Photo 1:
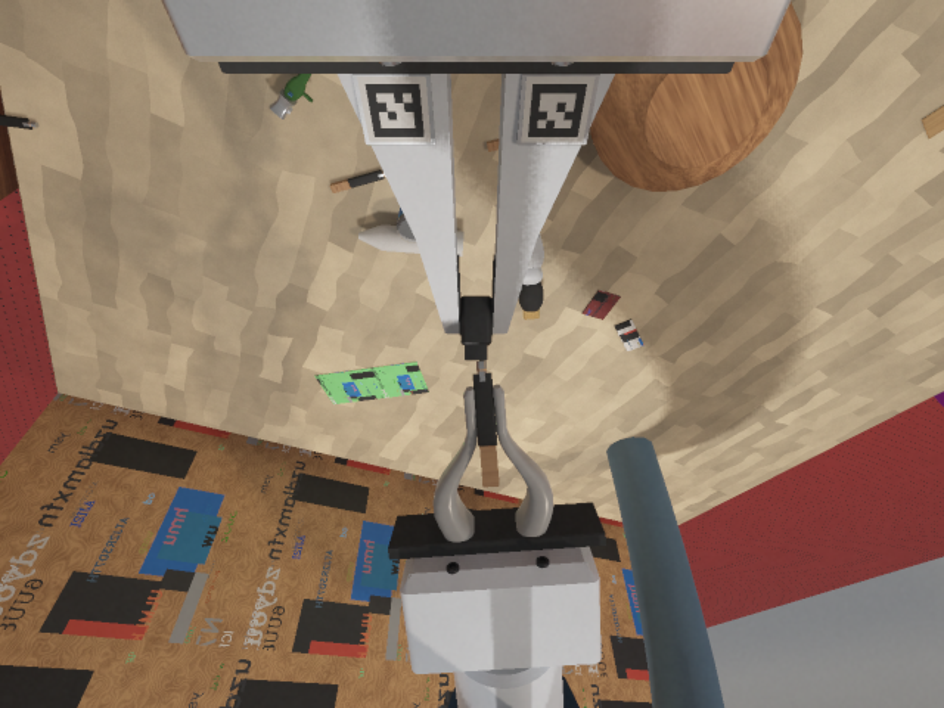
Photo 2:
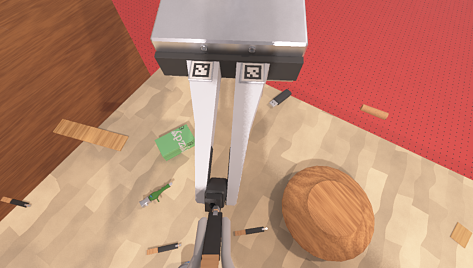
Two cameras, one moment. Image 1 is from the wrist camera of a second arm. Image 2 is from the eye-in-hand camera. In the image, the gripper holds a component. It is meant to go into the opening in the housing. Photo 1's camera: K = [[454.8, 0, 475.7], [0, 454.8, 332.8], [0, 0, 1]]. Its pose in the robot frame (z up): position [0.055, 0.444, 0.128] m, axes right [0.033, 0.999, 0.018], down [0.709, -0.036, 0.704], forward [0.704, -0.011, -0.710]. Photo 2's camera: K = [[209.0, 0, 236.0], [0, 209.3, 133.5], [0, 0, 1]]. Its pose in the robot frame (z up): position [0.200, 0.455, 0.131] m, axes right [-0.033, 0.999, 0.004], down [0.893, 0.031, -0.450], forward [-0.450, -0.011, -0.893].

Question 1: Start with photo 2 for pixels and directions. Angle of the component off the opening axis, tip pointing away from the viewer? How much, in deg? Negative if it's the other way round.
-1
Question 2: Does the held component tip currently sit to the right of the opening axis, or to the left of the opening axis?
Right
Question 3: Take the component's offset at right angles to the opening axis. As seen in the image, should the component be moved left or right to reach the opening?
Left
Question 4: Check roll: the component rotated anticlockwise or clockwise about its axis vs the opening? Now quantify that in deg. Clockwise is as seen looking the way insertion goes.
Hard to tell from this view: probably between 10° clockwise and 27° anticlockwise. A closer look or another angle would help.
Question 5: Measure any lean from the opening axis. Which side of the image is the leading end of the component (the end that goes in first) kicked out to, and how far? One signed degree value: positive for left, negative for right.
5°
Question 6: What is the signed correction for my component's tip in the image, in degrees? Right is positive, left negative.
5°
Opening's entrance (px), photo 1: [475, 360]
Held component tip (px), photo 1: [481, 360]
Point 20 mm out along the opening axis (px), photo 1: [475, 413]
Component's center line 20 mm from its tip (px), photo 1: [485, 413]
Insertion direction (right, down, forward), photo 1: [0.01, -1.00, 0.09]
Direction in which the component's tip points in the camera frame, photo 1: [-0.08, -1.00, 0.04]
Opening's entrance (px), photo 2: [212, 205]
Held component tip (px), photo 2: [216, 208]
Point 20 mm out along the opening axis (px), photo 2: [204, 231]
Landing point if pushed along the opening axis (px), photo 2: [216, 208]
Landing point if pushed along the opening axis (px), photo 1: [481, 360]
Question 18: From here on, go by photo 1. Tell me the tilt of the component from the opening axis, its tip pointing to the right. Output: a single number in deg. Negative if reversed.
-5
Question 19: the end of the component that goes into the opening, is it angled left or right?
left
